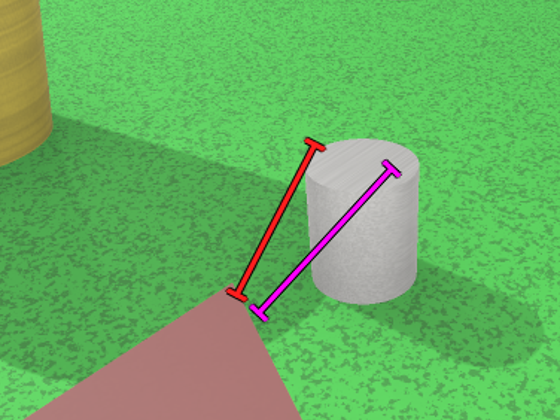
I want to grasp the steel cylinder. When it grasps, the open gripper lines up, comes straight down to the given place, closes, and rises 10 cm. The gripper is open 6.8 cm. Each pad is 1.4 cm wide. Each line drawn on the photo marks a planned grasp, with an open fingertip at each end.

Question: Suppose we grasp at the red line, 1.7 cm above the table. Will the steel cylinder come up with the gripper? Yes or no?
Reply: No
